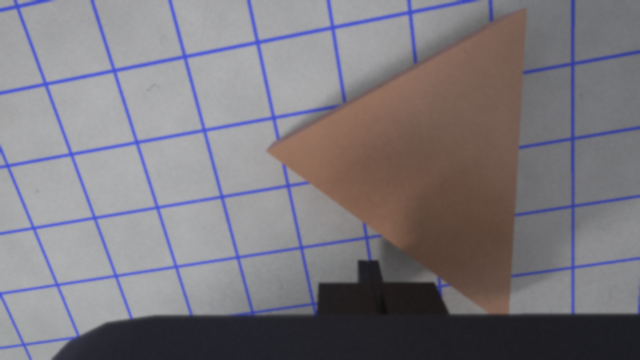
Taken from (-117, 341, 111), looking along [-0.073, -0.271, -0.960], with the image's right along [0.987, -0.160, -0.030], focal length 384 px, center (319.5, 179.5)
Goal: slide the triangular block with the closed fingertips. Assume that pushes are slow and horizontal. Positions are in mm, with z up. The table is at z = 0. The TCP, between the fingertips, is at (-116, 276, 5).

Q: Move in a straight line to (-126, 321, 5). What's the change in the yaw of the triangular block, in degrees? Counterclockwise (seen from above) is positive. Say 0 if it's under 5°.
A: -18
